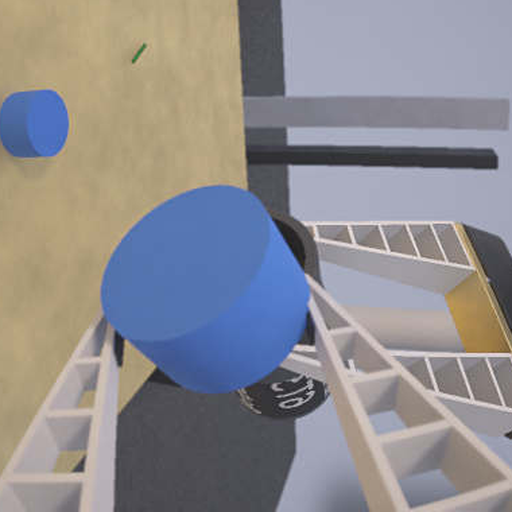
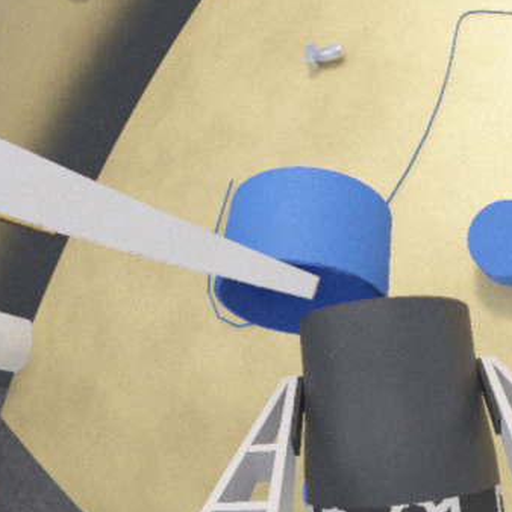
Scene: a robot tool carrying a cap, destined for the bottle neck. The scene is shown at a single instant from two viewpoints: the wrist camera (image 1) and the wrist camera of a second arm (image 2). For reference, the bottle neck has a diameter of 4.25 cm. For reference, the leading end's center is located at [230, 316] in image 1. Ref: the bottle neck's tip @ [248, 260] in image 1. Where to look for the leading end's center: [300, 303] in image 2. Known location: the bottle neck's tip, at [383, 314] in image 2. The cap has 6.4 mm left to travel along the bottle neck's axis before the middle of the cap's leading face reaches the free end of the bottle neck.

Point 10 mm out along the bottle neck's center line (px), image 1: [242, 240]
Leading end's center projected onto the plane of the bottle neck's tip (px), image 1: [234, 326]
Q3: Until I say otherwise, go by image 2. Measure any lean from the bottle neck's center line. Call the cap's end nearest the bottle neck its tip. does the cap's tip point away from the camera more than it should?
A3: no
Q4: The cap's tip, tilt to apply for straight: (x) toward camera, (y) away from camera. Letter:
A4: y
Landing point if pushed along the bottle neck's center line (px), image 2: [301, 327]
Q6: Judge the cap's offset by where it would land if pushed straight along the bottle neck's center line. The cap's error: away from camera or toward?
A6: Away from the camera.
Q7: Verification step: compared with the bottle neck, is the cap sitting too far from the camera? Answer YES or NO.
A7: YES
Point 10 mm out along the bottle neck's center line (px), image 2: [380, 276]
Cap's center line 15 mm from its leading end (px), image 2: [306, 254]
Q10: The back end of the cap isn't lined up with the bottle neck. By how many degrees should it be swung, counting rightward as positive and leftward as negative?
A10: -8.7°
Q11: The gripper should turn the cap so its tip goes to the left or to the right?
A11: So the tip goes to the right.
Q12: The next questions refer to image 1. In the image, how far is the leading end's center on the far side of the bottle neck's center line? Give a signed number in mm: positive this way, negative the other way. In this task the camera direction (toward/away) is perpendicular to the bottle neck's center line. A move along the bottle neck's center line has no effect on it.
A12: -20.3
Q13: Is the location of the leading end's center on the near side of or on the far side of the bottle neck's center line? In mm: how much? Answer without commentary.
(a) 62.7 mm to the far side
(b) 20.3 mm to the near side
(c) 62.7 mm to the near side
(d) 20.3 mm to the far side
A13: b
